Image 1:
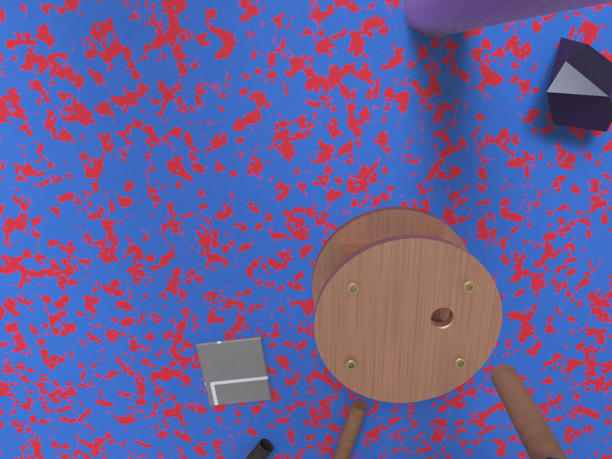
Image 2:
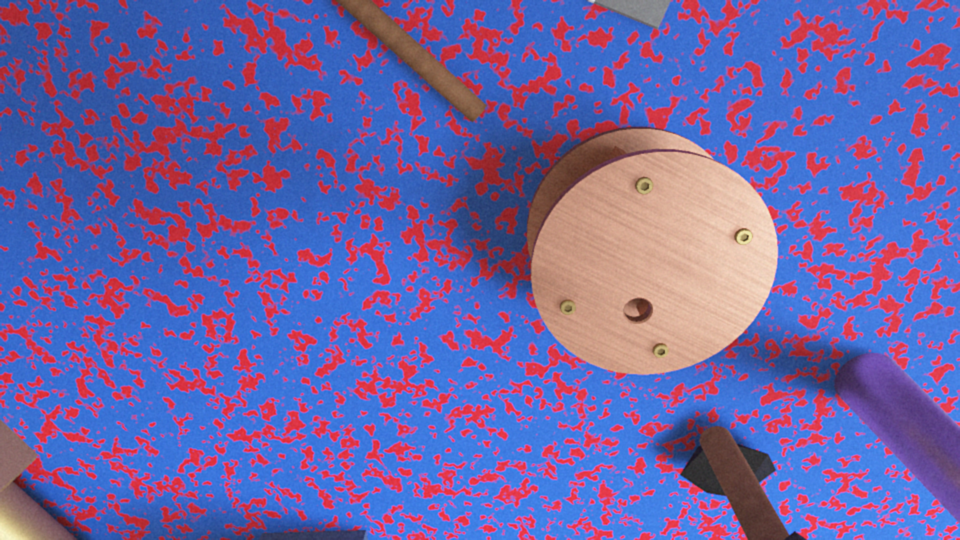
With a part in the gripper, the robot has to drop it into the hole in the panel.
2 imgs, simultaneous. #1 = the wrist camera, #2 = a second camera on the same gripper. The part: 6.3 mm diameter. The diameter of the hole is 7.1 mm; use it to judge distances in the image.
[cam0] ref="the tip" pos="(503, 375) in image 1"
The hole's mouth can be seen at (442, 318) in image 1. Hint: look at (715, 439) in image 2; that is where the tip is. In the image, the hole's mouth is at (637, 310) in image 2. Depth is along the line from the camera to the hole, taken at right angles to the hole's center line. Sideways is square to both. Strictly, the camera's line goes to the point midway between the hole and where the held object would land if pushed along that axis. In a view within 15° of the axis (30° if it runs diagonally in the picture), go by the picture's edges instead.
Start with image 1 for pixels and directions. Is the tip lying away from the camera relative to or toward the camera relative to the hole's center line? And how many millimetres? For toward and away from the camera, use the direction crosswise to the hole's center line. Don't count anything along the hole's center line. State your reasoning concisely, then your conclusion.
Image 1: tip at (503, 375), hole at (442, 318)
Image 2: tip at (715, 439), hole at (637, 310)
Let g be the gap along the axis, d the offset away from image 1's camera, and s the offset to the right in image 1
s ≈ 6.9 mm
In image 1 it looks 18.3 mm out along the axis: 0.55 g + 0.83 d - 0.03 s = 18.3
In image 2 it looks 29.8 mm out along the axis: 0.5 g - 0.33 d + 0.8 s = 29.8
Solving: g = 44.0 mm, d = -6.9 mm
Answer: 6.9 mm toward

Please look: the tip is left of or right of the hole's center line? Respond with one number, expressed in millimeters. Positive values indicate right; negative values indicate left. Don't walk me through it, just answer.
+6.9

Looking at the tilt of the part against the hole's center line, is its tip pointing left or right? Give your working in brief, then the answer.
Tip at (503, 375)
20 mm back along its center line: (536, 435)
If it were straight, that would be at (540, 434)
The difference has a component of 4.3 px left
At about 4.95 px/mm, that's 4.3 / 4.95 = 0.9 mm
Its rear end leans asin(0.9 / 20) = 3° that way, so its tip points right
Answer: right
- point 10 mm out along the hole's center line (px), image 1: (450, 334)
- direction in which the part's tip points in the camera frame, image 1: [0.03, -0.36, 0.93]
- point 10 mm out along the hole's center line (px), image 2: (646, 329)
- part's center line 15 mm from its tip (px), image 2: (743, 490)
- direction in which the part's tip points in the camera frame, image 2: [0.03, -0.36, 0.93]
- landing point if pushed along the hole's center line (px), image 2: (662, 332)
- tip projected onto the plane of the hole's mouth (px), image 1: (452, 292)

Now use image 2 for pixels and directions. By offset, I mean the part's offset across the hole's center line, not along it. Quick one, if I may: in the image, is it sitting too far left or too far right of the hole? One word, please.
right

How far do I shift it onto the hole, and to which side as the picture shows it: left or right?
3.6 mm to the left
